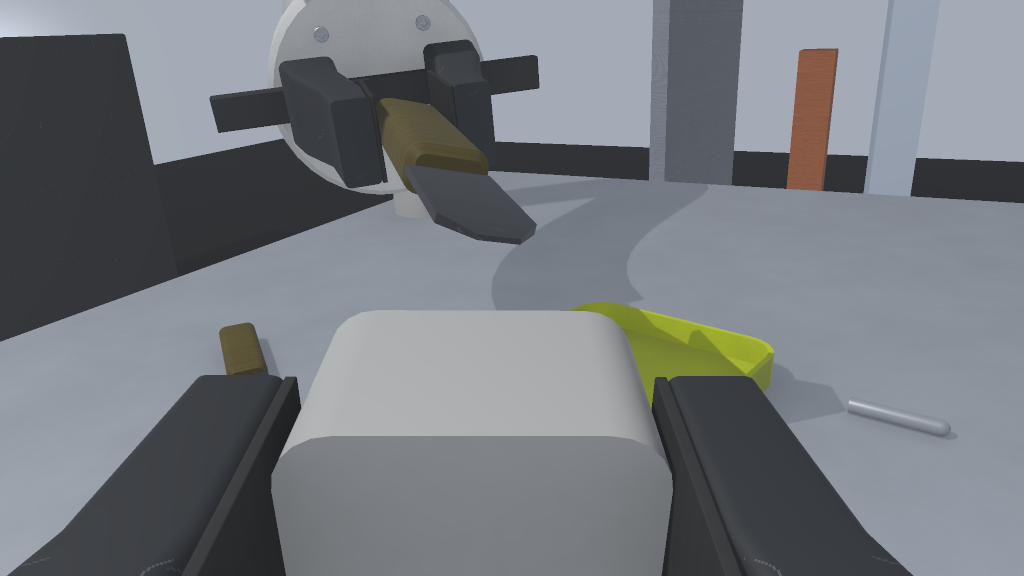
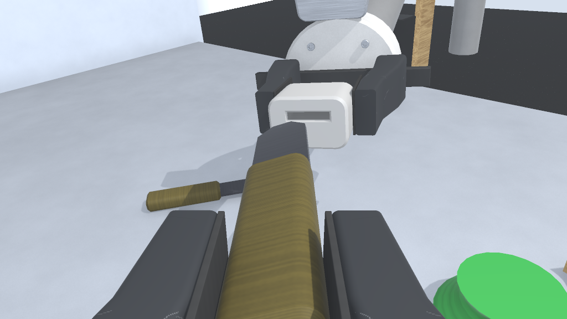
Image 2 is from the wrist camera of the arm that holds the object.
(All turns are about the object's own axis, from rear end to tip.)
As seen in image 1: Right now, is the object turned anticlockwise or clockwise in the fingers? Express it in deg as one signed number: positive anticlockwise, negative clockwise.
-17
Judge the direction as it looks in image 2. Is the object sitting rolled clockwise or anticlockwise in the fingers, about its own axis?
anticlockwise
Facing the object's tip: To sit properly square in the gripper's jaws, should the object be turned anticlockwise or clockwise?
anticlockwise
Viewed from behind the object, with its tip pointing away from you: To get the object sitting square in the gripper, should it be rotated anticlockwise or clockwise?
clockwise
